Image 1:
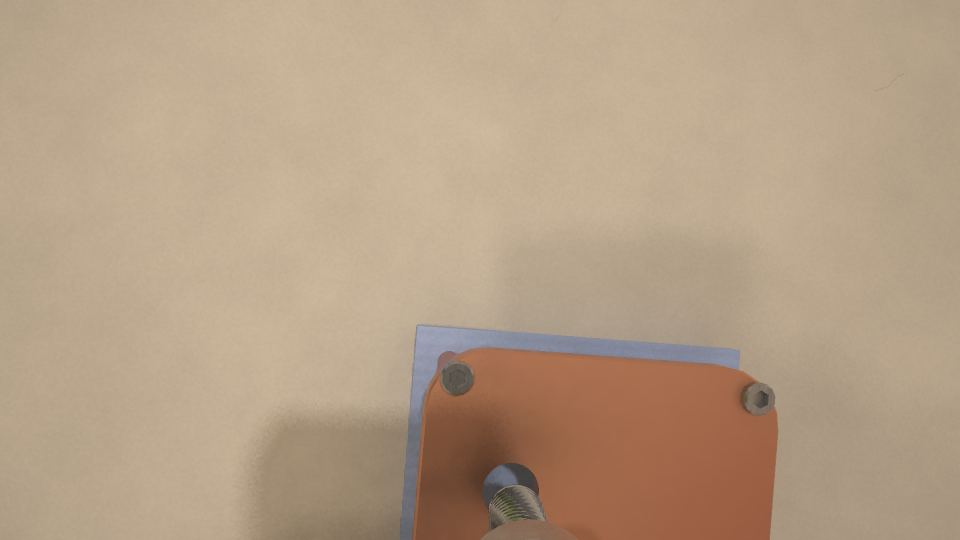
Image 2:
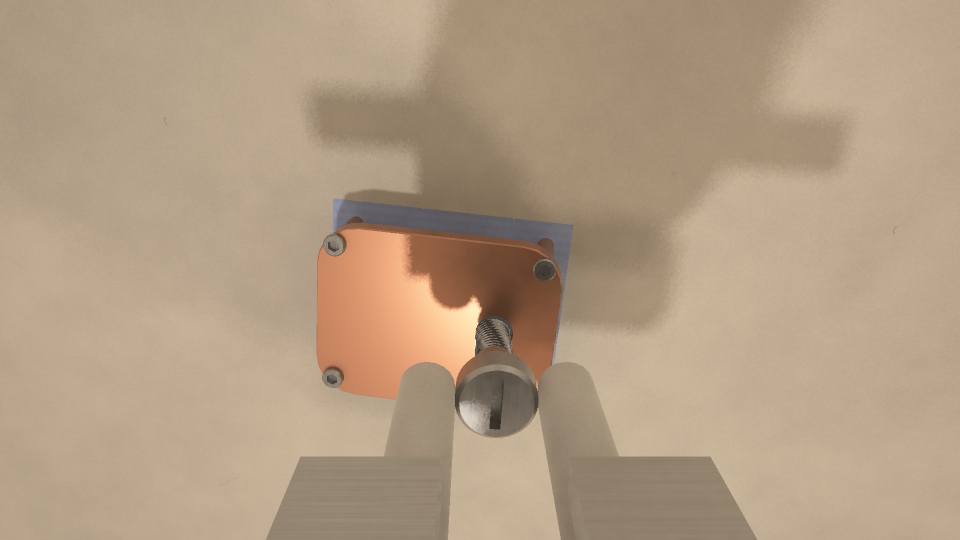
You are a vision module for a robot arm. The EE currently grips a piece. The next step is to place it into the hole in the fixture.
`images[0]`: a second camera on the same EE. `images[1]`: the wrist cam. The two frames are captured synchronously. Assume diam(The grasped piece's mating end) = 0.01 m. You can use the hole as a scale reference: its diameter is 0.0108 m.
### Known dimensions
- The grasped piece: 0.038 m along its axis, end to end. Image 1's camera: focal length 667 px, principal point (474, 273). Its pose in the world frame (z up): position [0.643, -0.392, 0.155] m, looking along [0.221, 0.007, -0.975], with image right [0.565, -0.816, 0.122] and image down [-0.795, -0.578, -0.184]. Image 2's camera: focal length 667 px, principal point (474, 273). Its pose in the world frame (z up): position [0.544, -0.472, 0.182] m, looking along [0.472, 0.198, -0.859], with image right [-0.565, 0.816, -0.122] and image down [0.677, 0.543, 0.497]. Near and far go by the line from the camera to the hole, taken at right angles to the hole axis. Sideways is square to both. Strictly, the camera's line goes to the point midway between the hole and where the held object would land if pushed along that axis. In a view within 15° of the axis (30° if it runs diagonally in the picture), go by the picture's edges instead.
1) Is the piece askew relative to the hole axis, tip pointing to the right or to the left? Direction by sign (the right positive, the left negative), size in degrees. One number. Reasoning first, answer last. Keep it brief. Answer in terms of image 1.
Tip at (515, 510)
10 mm back along its center line: (519, 532)
If it were straight, that would be at (525, 531)
The difference has a component of 6.0 px to the left
At about 6.08 px/mm, that's 6.0 / 6.08 = 1.0 mm
Its back end leans asin(1.0 / 10) = 6° that way, so its tip points to the right
Final answer: 6

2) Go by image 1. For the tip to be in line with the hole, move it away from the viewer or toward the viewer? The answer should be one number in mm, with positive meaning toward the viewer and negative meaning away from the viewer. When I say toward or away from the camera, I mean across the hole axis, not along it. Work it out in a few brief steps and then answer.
Image 1: tip at (515, 510), hole at (510, 491)
Image 2: tip at (492, 334), hole at (494, 333)
Let g be the gap along the axis, d the offset away from image 1's camera, and s the offset to the right in image 1
s ≈ -0.7 mm
In image 1 it looks 3.3 mm out along the axis: 0.34 g + 0.94 d + 0.01 s = 3.3
In image 2 it looks 0.3 mm out along the axis: 0.42 g - 0.74 d + 0.53 s = 0.3
Solving: g = 4.8 mm, d = 1.8 mm
Final answer: 1.8
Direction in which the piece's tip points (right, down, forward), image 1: [0.00, 0.00, 1.00]
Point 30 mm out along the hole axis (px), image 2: (484, 384)
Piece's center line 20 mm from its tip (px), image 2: (494, 367)
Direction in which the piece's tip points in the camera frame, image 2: [0.00, -0.33, 0.94]
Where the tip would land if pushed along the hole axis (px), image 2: (494, 327)
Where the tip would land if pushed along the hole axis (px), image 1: (511, 501)

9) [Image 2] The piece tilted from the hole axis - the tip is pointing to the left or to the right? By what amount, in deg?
6° left

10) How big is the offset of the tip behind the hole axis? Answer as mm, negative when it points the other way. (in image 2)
-1.9
